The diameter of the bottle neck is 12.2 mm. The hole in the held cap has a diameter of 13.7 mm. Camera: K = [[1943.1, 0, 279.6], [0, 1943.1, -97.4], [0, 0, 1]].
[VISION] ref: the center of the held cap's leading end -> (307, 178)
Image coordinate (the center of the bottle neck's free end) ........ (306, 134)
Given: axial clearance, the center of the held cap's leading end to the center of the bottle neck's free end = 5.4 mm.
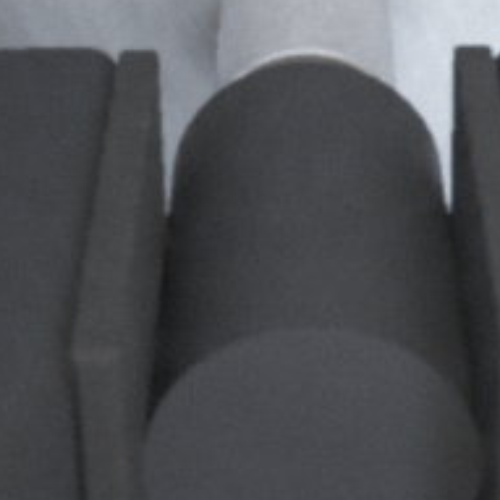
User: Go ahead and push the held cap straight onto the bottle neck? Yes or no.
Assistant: Yes. It's lined up and straight, so slide it straight on.
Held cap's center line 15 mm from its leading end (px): (309, 323)
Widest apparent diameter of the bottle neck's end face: 189 px
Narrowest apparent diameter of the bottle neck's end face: 163 px
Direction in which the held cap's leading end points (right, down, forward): [0.00, -0.40, 0.92]
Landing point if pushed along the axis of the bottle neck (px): (306, 134)
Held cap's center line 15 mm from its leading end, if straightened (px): (309, 323)
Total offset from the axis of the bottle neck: 0.0 mm
